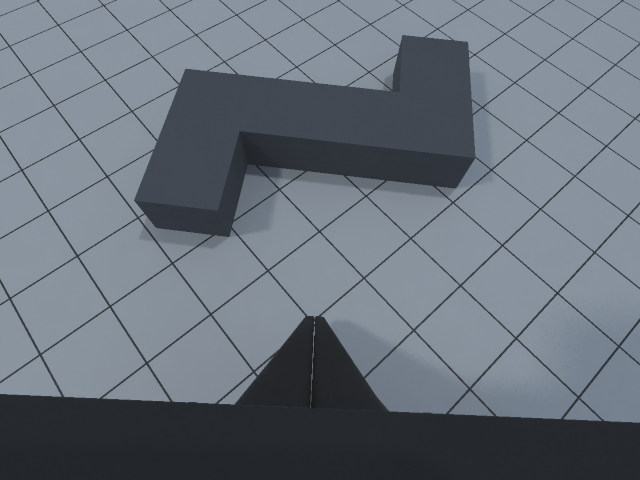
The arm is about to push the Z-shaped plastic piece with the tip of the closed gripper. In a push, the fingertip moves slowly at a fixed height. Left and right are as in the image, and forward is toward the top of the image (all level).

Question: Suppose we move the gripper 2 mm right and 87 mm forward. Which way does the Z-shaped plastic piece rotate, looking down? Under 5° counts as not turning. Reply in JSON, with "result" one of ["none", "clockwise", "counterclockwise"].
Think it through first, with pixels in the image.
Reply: The push goes from (314, 320) to (320, 109).
In the image, it goes mostly up.
The center of mass is at (321, 129).
The push's line passes through the center of mass.
Pushing up, through the center of mass, slides it with almost no turn.
Answer: {"result": "none"}

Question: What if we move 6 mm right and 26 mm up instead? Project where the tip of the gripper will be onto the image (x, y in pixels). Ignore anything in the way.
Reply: (340, 297)

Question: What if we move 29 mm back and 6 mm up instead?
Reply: (314, 423)

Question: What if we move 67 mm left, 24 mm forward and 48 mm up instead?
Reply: (16, 160)

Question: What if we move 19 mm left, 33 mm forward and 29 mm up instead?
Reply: (247, 179)
